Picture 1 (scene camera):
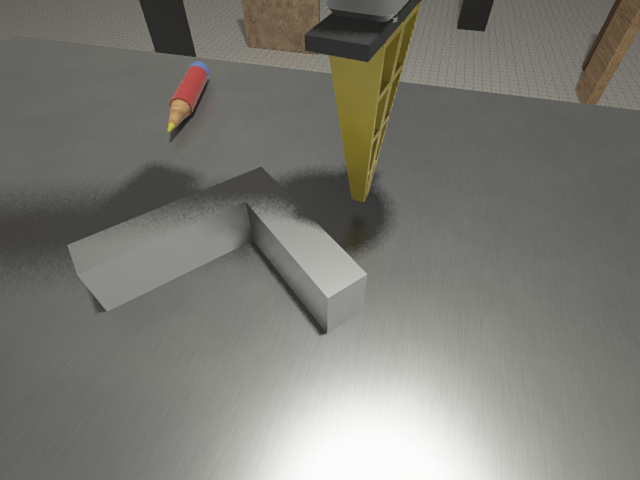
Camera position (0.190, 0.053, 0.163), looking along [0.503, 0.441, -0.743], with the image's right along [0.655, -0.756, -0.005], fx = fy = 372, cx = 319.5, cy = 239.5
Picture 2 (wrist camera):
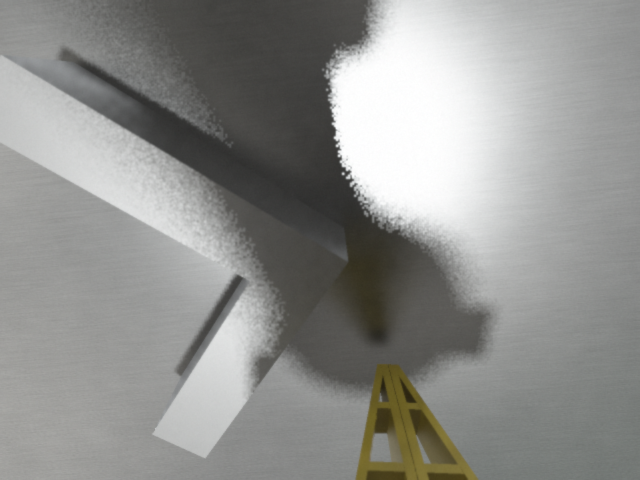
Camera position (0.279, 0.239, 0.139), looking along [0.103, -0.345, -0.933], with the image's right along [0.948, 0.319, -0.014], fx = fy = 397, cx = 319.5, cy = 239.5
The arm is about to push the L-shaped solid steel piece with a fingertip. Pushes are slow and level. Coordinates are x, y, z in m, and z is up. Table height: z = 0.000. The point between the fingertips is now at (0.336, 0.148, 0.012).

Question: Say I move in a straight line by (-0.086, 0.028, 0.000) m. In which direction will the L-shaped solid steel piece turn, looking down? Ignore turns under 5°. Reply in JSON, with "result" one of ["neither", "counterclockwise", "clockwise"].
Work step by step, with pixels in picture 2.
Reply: The push goes from (386, 372) to (186, 243).
In picture 2, it goes mostly left.
The center of mass is at (210, 261). Projected to the push's height, it's at (213, 256).
The push's line passes through the center of mass.
Pushing left, through the center of mass, slides it with almost no turn.
Answer: {"result": "neither"}
